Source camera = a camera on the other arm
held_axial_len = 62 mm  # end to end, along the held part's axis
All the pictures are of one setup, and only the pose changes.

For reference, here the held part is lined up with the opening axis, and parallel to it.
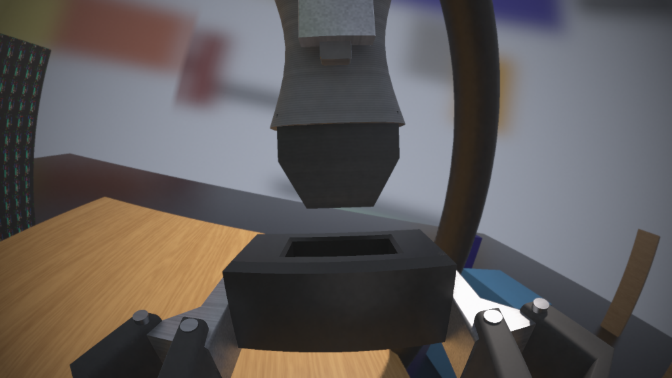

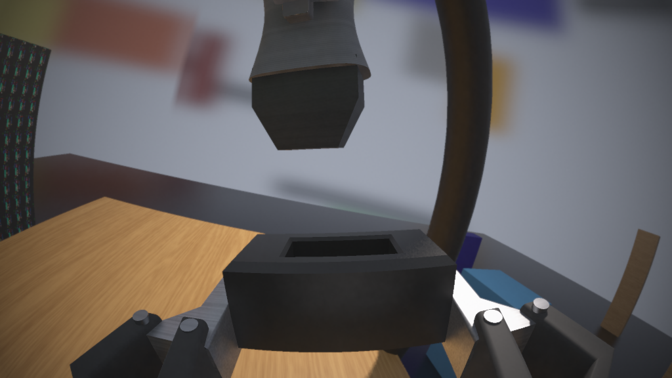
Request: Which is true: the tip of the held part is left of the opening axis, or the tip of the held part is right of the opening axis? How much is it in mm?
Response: left, 7.4 mm
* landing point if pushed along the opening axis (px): [315, 240]

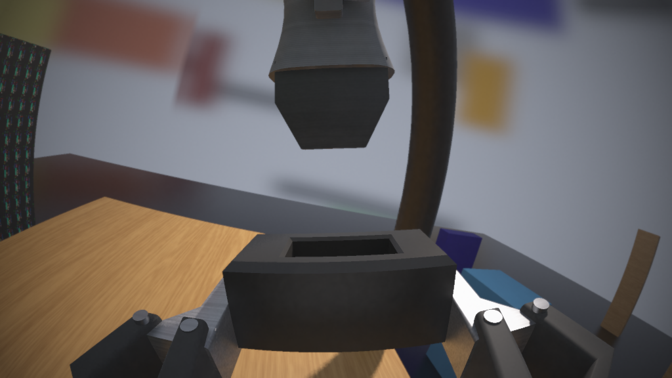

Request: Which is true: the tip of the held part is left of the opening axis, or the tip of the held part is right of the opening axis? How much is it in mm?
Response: left, 1.2 mm
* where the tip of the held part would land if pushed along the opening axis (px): [336, 241]

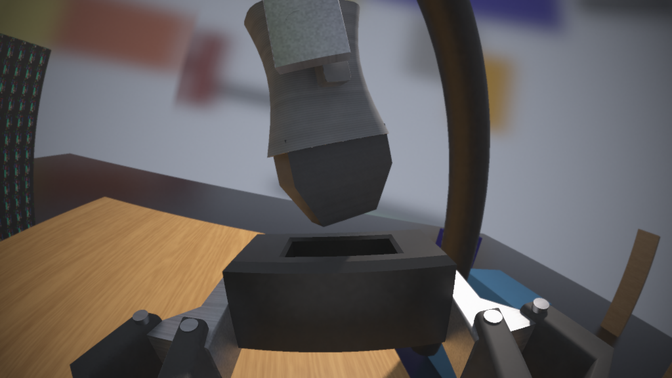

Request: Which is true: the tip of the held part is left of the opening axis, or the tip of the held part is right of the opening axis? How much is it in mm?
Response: right, 1.1 mm
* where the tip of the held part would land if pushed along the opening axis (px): [344, 240]

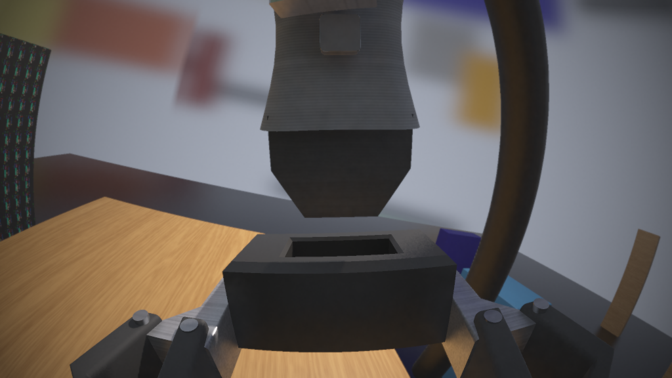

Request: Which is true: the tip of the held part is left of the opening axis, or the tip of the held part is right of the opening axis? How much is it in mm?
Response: right, 0.2 mm
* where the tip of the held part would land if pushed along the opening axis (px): [342, 253]

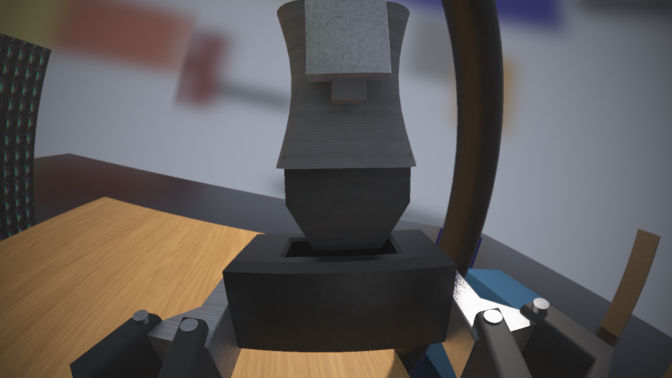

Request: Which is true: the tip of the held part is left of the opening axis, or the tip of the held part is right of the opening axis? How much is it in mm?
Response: right, 1.6 mm
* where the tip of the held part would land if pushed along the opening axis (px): [346, 248]

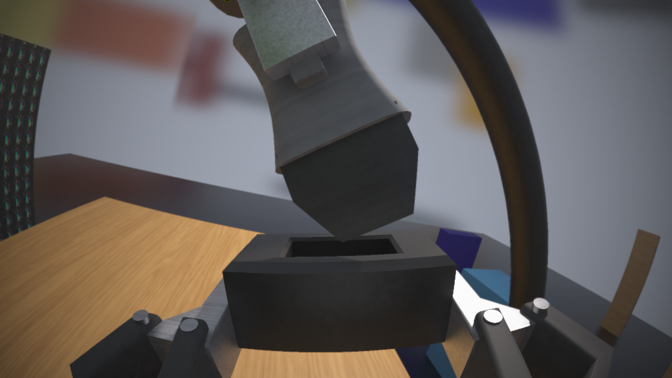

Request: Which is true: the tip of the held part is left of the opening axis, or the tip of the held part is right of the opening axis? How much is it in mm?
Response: right, 9.6 mm
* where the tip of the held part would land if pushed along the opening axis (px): [378, 258]

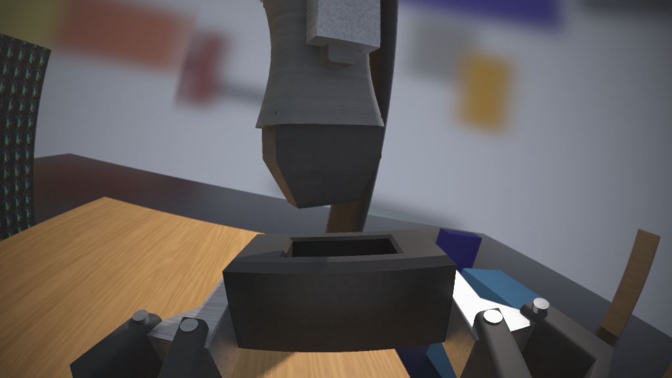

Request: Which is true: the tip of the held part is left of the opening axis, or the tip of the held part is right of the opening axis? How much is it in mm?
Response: left, 4.8 mm
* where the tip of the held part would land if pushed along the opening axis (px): [324, 243]
